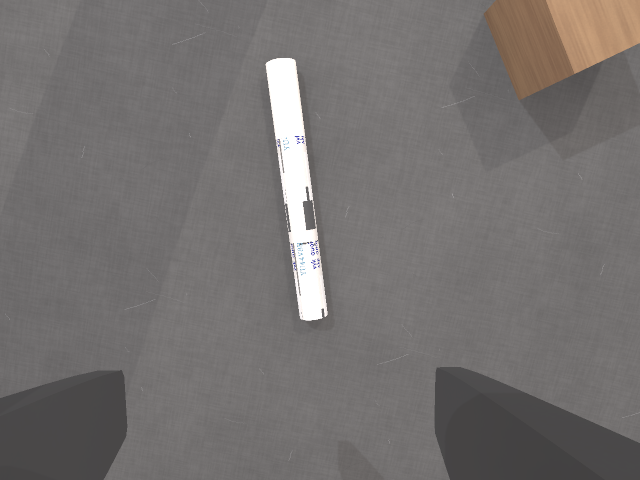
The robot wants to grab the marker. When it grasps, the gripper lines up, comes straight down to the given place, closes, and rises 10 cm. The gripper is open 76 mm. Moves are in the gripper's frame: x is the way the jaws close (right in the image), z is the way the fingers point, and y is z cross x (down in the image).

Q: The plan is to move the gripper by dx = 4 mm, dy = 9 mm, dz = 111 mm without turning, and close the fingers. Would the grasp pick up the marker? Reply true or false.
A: false

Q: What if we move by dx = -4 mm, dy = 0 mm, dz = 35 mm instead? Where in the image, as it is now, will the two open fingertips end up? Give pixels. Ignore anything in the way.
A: (163, 349) and (393, 347)

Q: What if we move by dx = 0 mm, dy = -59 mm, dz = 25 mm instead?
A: (154, 167) and (415, 165)

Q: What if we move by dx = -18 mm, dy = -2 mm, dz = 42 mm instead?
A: (129, 335) and (349, 333)

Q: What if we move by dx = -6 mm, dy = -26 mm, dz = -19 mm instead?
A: (40, 321) and (431, 317)

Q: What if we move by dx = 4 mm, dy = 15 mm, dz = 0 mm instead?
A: (147, 457) and (451, 454)

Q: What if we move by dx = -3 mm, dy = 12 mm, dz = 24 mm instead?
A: (155, 401) and (403, 399)
